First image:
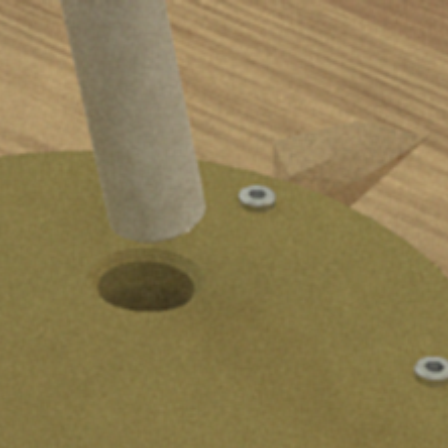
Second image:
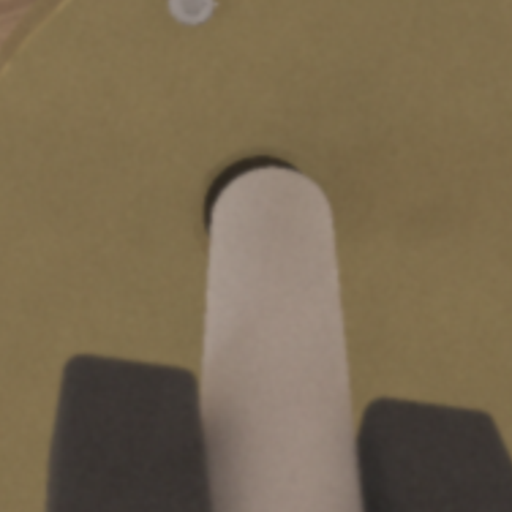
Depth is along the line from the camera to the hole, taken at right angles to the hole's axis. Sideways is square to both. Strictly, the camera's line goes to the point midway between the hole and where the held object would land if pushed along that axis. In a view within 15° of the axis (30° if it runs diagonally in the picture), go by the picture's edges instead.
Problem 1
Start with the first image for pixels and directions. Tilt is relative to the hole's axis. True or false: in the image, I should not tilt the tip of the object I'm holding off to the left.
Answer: False
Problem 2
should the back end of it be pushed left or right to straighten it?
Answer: right
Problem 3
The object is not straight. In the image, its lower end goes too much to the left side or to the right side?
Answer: right
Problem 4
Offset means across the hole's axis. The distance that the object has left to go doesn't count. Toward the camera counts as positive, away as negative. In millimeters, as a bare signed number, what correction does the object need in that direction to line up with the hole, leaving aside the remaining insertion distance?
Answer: 0.8
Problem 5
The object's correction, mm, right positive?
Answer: -1.4 mm
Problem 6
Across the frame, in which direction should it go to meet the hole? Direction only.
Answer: left
